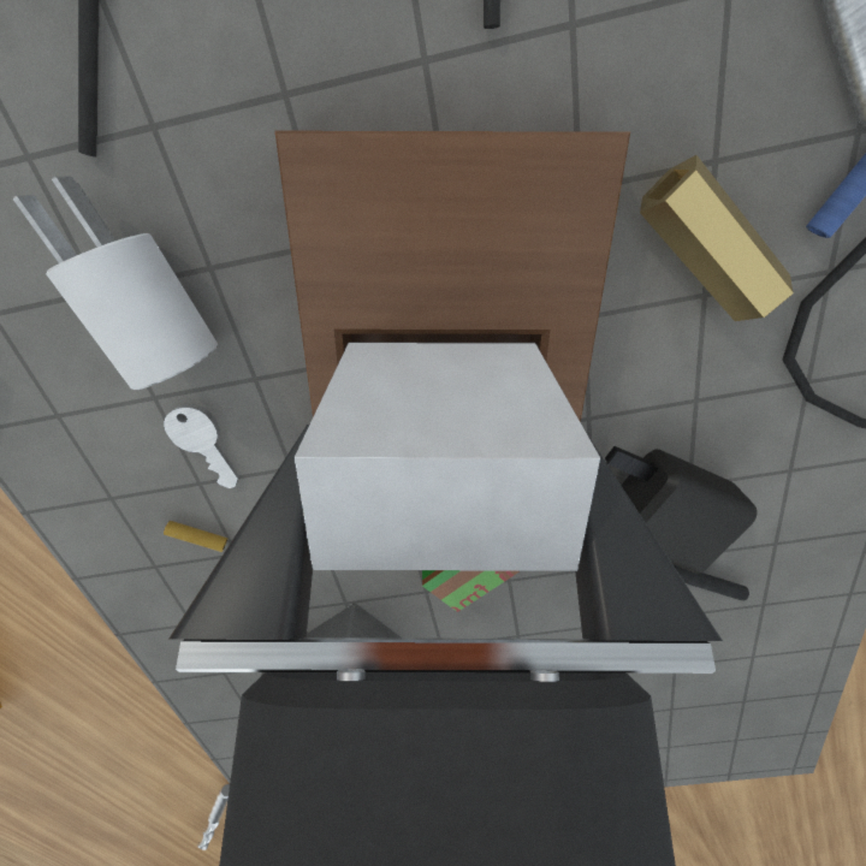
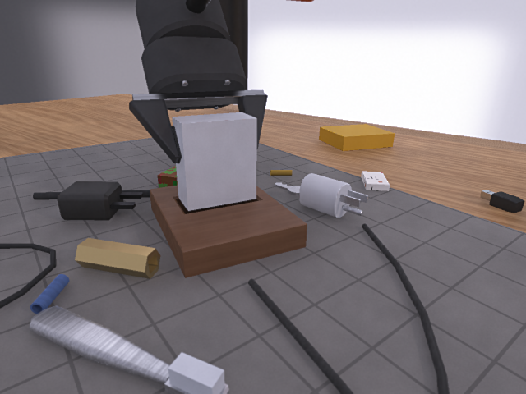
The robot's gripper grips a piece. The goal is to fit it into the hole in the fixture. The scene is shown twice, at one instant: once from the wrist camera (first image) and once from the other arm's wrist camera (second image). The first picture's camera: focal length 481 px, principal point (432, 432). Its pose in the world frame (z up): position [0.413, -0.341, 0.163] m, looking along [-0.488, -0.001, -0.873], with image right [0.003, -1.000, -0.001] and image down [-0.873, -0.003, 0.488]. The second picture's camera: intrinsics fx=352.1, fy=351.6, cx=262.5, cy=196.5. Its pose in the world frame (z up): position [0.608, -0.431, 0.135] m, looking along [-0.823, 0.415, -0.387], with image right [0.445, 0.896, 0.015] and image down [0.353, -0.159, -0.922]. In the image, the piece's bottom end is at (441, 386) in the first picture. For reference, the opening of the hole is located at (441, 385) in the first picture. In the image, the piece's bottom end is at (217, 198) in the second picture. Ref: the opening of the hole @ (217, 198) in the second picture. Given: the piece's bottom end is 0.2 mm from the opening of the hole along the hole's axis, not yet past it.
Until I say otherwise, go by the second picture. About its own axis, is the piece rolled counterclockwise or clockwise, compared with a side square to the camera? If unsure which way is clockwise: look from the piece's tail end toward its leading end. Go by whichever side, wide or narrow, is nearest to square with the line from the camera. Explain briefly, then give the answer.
Across its leading end, its midline runs from (183, 204) to (249, 192)
Square to the camera, that would run from (182, 199) to (251, 197)
So it's rolled about 19° counterclockwise
Answer: Counterclockwise
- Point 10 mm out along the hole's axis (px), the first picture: (441, 399)
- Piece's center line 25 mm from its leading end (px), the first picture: (442, 422)
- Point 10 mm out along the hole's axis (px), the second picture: (217, 187)
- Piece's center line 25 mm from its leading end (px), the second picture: (216, 169)
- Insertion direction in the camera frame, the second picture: [-0.02, 0.92, 0.39]
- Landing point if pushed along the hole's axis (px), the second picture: (217, 198)
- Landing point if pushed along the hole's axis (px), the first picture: (441, 385)
